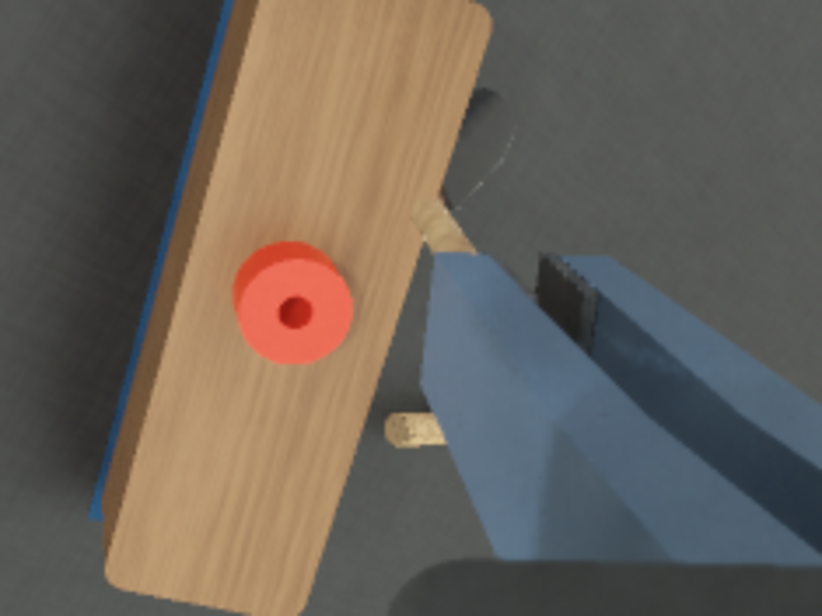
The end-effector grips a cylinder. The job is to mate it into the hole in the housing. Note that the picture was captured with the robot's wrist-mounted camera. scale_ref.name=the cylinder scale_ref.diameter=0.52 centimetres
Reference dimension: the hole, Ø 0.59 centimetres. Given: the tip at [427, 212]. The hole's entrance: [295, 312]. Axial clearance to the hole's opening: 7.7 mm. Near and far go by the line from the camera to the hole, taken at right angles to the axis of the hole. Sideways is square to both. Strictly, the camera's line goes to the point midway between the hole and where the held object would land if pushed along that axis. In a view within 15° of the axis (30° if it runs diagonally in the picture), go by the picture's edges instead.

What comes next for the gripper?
Swing the cylinder's tail end 3° to the right and 2° toward the viewer, pivoting on its tip. Shift the cylinder 26.2 mm to the left and 7.0 mm away from the viewer. Then slide it straight in.
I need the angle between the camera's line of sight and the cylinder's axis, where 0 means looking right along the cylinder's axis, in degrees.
26°
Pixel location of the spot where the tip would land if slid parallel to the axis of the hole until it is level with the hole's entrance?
[414, 197]
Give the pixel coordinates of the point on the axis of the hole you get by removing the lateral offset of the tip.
[303, 331]
